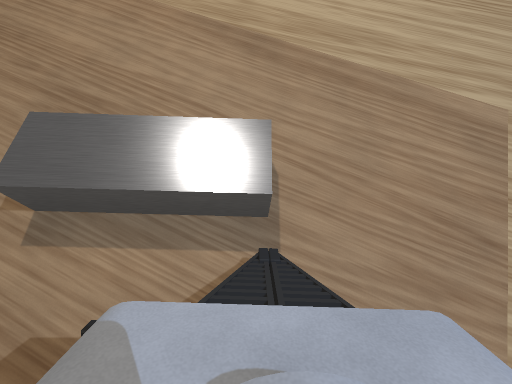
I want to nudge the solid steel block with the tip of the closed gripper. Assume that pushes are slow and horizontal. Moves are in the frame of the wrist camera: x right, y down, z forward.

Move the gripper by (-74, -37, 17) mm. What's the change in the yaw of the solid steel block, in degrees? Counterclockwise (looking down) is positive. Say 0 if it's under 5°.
0

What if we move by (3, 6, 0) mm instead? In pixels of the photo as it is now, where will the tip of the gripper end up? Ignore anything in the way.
(272, 269)
